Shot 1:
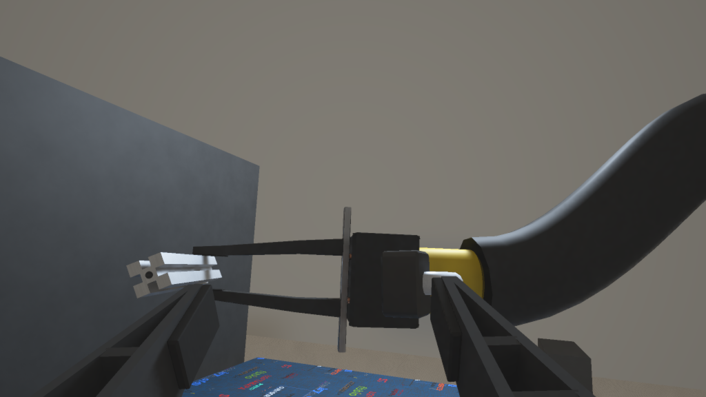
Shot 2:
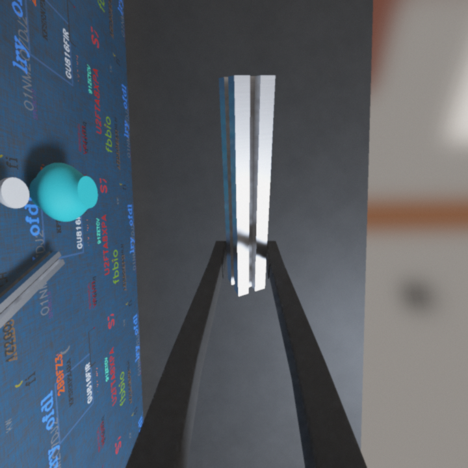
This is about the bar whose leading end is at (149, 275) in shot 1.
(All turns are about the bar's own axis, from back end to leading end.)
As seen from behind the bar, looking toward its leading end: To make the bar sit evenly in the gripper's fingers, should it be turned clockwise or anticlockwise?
Anticlockwise
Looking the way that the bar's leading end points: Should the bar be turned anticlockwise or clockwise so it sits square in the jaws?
Anticlockwise
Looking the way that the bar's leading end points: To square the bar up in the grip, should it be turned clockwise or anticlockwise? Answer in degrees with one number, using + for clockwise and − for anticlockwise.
-25
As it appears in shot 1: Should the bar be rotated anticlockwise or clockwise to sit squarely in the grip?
Clockwise
